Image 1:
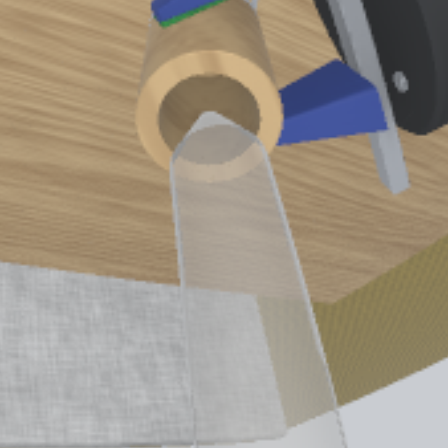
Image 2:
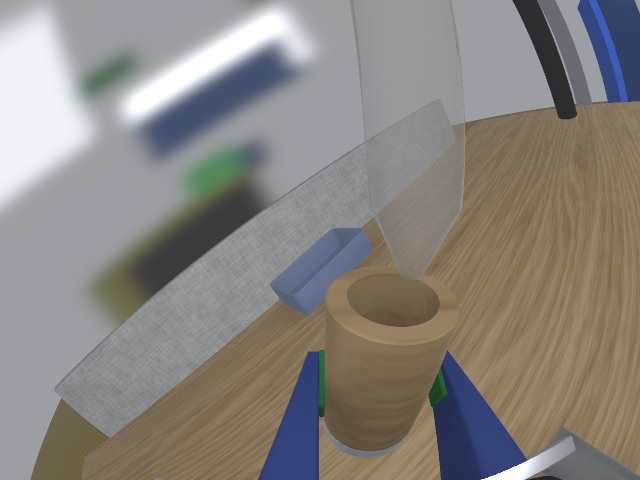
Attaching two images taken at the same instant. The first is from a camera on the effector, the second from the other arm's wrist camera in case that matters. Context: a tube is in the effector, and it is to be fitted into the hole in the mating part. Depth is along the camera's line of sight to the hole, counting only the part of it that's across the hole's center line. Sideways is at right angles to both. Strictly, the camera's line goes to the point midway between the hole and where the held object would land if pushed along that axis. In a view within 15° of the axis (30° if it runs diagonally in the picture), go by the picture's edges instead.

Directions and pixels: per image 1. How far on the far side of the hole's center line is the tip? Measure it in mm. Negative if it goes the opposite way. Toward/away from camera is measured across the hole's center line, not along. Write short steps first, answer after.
Image 1: tip at [209, 120], hole at [209, 120]
Image 2: tip at [411, 274], hole at [394, 296]
Let g be the gap along the axis, d the offset away from image 1's camera, and s the offset to the right in image 1
s ≈ 0.1 mm
In image 1 it looks 0.1 mm out along the axis: 0.45 g + 0.89 d = 0.1
In image 2 it looks 5.1 mm out along the axis: 0.84 g - 0.01 d - 0.54 s = 5.1
Solving: g = 6.1 mm, d = -3.0 mm
Answer: -3.0
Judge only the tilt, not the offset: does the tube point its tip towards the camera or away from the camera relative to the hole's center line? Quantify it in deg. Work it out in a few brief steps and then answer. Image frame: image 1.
If it were straight, the tube would be seen about 27° from end-on
It's seen about 32° from end-on
Its back end leans 32 - 27 = 5° away from the camera, so its tip points towards the camera
Answer: 5° towards
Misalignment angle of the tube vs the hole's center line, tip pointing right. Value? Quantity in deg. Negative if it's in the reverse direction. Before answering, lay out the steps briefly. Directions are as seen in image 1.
Tip at [209, 120]
50 mm back along its center line: [245, 303]
If it were straight, that would be at [216, 285]
The difference has a component of 29.1 px right
At about 7.11 px/mm, that's 29.1 / 7.11 = 4.1 mm
Its back end leans asin(4.1 / 50) = 5° that way, so its tip points left
Answer: -5
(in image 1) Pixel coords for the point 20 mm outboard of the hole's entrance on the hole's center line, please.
[211, 169]
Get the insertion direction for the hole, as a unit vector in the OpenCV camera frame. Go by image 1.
[0.09, -0.53, 0.84]
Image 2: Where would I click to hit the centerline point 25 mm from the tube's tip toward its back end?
[415, 155]
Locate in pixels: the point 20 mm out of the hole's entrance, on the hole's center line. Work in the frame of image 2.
[405, 209]
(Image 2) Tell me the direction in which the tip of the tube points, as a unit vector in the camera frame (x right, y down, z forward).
[0.10, 0.90, 0.42]
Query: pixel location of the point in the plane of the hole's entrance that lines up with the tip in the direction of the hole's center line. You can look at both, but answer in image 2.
[407, 298]
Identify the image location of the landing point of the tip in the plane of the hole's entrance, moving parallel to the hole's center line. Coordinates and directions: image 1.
[209, 107]
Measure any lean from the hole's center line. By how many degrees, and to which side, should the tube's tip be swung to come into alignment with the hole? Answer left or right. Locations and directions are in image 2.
4 degrees, left
